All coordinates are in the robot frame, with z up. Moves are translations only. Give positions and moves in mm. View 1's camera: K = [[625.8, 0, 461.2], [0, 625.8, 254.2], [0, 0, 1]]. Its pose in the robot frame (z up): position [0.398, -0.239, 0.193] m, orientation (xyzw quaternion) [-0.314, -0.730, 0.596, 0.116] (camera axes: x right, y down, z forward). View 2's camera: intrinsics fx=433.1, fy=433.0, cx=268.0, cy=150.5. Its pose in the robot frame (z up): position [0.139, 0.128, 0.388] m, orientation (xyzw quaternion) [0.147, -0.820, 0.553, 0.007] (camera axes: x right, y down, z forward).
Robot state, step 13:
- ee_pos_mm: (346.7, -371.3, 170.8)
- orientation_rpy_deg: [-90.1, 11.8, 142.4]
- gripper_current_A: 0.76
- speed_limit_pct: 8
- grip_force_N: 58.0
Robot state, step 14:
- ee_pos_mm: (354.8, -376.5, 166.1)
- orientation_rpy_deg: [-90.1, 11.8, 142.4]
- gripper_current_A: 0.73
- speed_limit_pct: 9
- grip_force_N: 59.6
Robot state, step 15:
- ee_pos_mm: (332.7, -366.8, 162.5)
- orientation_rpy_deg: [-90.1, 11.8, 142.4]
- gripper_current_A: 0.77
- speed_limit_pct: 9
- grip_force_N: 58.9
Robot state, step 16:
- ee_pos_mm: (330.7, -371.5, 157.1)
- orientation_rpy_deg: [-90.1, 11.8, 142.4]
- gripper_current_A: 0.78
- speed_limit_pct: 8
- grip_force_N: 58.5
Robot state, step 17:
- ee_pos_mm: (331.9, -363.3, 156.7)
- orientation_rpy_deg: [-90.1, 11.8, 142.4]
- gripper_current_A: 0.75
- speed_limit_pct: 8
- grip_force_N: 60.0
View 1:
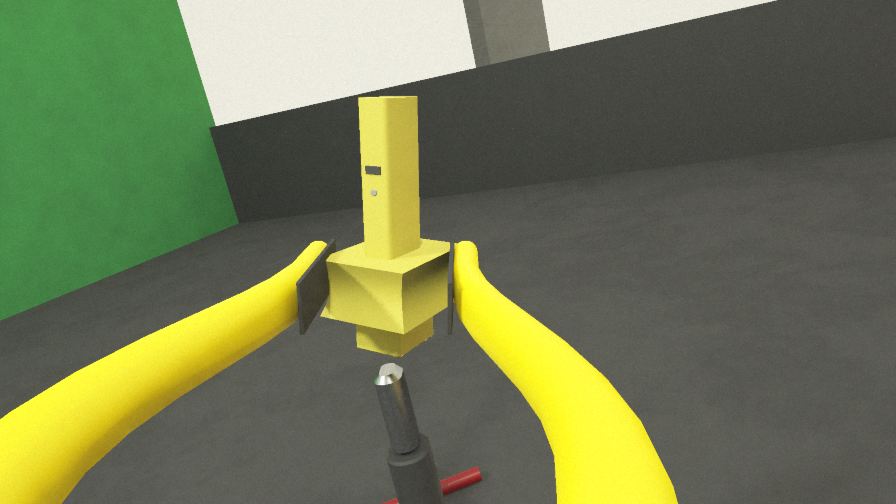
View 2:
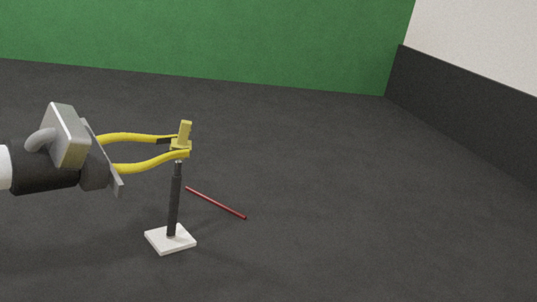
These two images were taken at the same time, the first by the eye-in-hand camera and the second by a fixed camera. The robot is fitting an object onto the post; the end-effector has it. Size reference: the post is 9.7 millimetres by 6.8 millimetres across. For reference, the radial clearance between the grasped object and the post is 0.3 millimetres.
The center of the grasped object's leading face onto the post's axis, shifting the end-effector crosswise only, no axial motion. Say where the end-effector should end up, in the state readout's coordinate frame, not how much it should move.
(333.3, -368.9, 156.7)
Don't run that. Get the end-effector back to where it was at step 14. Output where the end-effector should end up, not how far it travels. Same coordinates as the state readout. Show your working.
Now at (331.9, -363.3, 156.7)
Move by (22.9, -13.2, 9.4)
x: 331.9 + 22.9 = 354.8
y: -363.3 - 13.2 = -376.5
z: 156.7 + 9.4 = 166.1
Answer: (354.8, -376.5, 166.1)
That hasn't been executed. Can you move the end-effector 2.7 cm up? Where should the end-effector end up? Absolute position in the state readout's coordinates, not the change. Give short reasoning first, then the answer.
Now at (331.9, -363.3, 156.7)
Move by (0.0, 0.0, 27.0)
x: 331.9 + 0.0 = 331.9
y: -363.3 + 0.0 = -363.3
z: 156.7 + 27.0 = 183.7
Answer: (331.9, -363.3, 183.7)
